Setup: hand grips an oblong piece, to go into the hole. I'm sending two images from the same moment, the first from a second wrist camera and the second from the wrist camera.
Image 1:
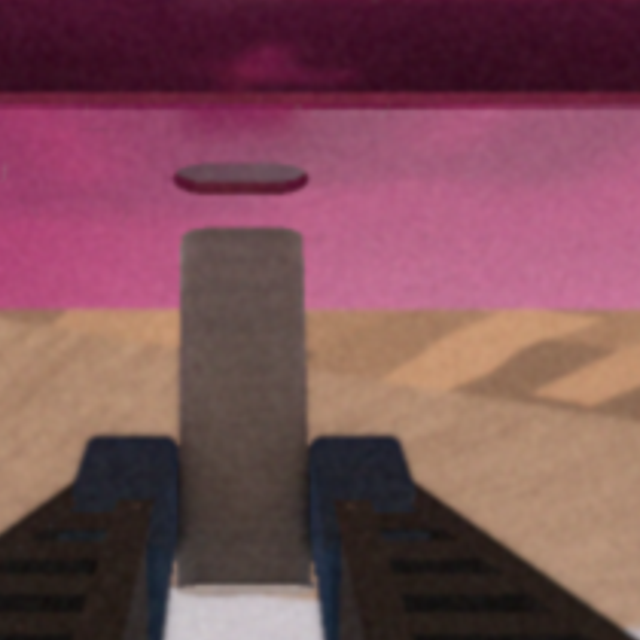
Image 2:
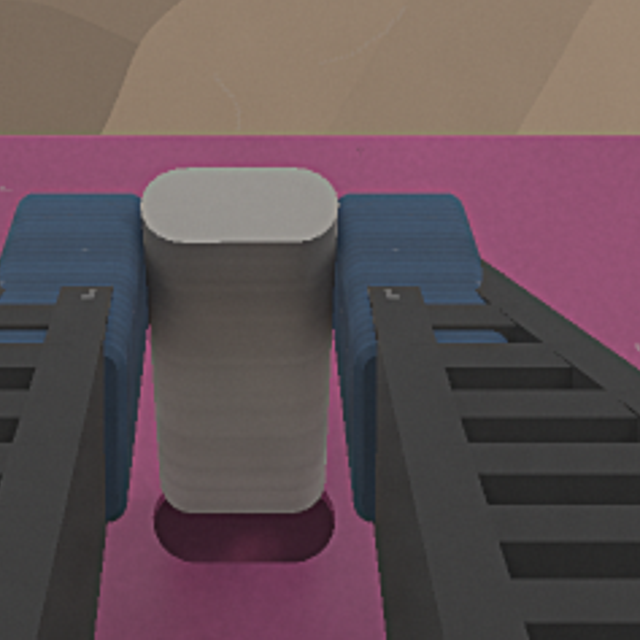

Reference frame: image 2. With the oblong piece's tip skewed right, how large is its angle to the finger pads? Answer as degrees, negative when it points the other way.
0
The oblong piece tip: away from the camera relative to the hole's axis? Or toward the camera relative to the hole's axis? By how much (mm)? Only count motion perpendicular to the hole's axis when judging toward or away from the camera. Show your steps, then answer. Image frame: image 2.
Image 2: tip at [242, 477], hole at [244, 517]
Image 1: tip at [242, 238], hole at [240, 179]
Let g be the gap along the axis, d the offset away from image 2's camera, and s the offset to the right in image 2
s ≈ -0.1 mm
In image 2 it looks 2.9 mm out along the axis: 0.46 g + 0.89 d = 2.9
In image 1 it looks 6.1 mm out along the axis: 0.9 g + 0.44 d = 6.1
Solving: g = 6.9 mm, d = -0.3 mm
Answer: toward, 0.3 mm
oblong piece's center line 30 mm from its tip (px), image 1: [243, 531]
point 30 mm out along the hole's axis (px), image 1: [240, 458]
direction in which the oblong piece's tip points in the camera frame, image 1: [-0.01, -0.89, 0.45]
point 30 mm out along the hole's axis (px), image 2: [244, 307]
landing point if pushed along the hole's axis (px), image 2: [242, 521]
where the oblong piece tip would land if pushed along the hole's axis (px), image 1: [242, 178]
